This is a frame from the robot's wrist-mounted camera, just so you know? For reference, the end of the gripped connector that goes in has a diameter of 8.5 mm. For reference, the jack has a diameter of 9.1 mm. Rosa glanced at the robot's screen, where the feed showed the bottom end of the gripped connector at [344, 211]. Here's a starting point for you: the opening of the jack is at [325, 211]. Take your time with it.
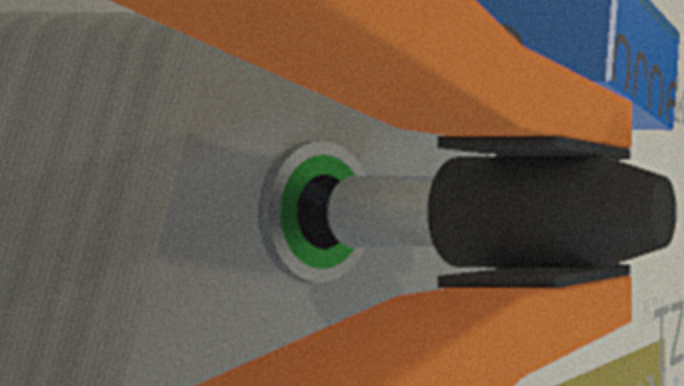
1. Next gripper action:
It's lined up and straight, so guide it straight in.
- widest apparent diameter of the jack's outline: 76 px
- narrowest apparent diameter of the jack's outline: 55 px
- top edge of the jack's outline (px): [325, 173]
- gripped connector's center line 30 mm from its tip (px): [595, 211]
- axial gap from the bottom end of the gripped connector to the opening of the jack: 2.3 mm
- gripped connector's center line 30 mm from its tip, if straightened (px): [595, 214]
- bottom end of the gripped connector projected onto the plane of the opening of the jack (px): [324, 211]
